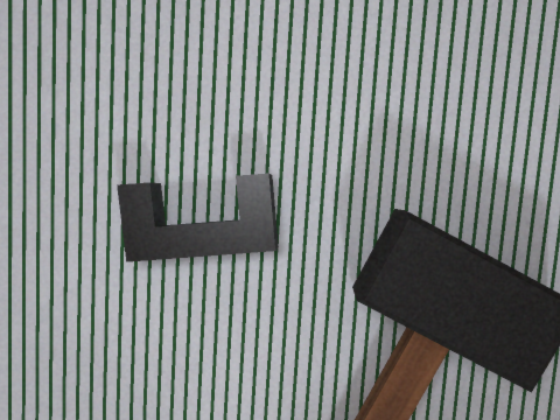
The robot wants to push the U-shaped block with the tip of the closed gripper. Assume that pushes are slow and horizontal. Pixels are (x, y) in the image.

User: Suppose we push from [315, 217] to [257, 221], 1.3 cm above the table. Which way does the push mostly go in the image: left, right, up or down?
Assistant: left

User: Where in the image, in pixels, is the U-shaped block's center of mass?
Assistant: [201, 225]

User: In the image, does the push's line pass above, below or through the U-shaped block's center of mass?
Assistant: Through it

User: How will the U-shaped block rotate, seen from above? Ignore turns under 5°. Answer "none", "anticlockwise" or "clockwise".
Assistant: none
